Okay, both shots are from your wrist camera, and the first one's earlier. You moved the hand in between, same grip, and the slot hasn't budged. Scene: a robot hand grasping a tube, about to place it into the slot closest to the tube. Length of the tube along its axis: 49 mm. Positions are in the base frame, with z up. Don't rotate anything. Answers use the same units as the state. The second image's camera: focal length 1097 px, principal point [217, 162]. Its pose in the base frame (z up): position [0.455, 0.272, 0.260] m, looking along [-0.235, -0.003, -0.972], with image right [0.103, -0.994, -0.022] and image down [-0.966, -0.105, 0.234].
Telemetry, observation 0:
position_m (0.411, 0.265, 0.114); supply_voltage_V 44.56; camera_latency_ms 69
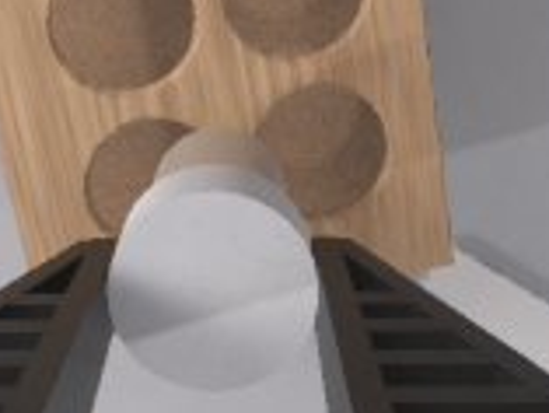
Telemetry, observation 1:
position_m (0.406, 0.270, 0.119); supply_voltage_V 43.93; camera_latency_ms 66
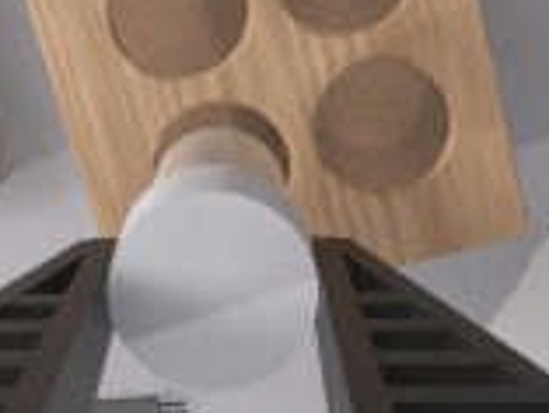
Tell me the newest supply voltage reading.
43.93 V
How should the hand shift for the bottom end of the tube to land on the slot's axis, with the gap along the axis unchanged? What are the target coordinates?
(0.405, 0.269, 0.119)
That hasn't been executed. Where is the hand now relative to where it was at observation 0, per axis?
(-0.005, 0.005, 0.005)
